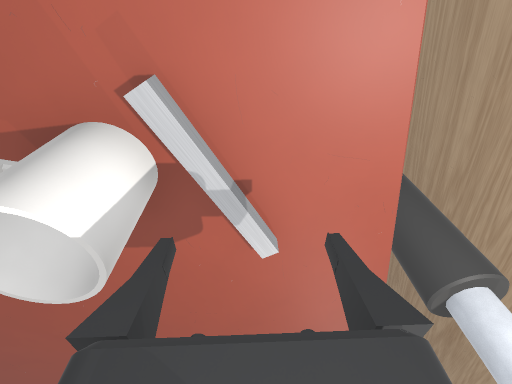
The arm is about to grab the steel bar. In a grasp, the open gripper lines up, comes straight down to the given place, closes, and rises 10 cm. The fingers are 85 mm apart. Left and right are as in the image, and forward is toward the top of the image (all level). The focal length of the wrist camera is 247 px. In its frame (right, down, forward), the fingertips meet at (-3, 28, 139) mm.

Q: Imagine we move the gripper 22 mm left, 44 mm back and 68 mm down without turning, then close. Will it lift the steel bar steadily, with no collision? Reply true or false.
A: false

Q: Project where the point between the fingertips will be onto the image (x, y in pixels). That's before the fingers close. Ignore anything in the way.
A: (224, 218)
